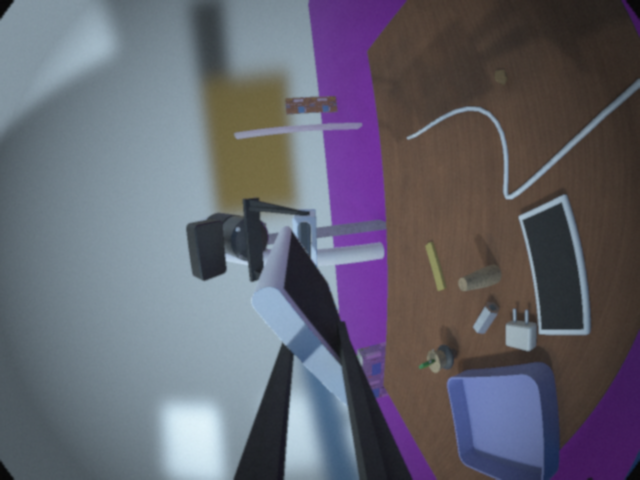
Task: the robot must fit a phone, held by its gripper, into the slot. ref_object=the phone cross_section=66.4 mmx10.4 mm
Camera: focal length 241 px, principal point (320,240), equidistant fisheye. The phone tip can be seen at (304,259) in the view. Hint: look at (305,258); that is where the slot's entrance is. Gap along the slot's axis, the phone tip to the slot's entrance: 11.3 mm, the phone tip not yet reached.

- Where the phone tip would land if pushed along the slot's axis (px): (305,255)

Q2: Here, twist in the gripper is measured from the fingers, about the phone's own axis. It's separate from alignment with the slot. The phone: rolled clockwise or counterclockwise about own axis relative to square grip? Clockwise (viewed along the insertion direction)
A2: Counterclockwise

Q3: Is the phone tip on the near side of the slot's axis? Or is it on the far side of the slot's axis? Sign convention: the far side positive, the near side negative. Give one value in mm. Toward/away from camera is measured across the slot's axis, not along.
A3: -3.2

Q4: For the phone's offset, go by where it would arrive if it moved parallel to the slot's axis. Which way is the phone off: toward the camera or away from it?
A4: Toward the camera, 3.2 mm.
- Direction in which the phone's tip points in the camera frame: [-0.09, -0.20, 0.98]

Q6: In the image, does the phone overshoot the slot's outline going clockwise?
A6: No.

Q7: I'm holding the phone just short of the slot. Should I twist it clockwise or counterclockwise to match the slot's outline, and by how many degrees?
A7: Clockwise, 31.5 degrees.

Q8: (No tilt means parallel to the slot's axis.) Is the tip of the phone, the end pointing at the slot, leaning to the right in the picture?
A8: No

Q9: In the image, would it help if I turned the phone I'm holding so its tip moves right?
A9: Yes

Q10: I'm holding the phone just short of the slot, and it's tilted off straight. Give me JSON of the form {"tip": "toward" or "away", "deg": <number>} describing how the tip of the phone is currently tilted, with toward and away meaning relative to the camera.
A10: {"tip": "away", "deg": 2.3}

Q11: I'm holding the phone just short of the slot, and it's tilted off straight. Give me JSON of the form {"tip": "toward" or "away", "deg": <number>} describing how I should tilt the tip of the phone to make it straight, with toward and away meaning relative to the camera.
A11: {"tip": "toward", "deg": 2.3}
